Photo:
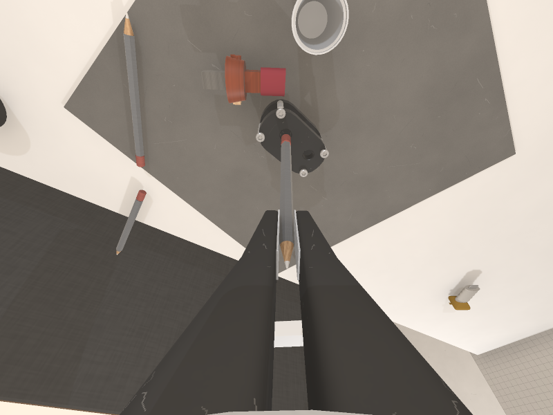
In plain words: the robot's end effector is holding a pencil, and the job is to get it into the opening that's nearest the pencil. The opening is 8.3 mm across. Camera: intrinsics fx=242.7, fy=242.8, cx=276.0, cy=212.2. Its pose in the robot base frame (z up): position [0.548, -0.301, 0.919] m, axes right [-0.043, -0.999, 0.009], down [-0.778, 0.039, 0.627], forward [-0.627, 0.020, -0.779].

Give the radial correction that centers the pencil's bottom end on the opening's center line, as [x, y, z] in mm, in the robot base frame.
[2.1, 0.1, 0.0]
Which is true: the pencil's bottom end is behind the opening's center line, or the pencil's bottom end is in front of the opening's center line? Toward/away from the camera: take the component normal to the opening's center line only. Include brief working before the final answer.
Leading end at [285, 138], opening at [285, 134]
Gap along the axis ≈ 0.8 mm
Pushed straight in, it lands at [285, 137]
Its miss has a component of 2.7 px away from the viewer
Scale that way ≈ 1.27 px/mm
Offset = 2.7 / 1.27 = 2.1 mm
So: Behind
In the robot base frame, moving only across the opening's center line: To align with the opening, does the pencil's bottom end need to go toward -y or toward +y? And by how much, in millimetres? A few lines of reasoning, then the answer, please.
Move to the right ≈ 0.1 mm, along [0.08, -1.00, 0.00]
Move away from the viewer ≈ -2.1 mm, along [-1.00, -0.08, 0.00]
y: 0.1 × -1.0 + -2.1 × -0.08 = 0.1 mm
So: 0.1 mm +y
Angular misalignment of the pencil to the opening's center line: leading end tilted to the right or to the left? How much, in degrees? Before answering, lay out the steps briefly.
Leading end at [285, 138]
50 mm back along its center line: [286, 175]
If it were straight, that would be at [289, 170]
The difference has a component of 3.4 px to the left
At about 1.64 px/mm, that's 3.4 / 1.64 = 2.1 mm
Its back end leans asin(2.1 / 50) = 2° that way, so its leading end points to the right
So: 2° right
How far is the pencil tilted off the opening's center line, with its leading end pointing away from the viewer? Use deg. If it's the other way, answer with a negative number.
-4
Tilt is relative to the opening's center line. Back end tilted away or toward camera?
away
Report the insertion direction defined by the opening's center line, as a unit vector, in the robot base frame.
[0.00, 0.00, -1.00]
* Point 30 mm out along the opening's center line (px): [287, 151]
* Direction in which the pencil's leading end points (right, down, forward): [0.02, -0.68, 0.73]
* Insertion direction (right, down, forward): [-0.01, -0.63, 0.78]
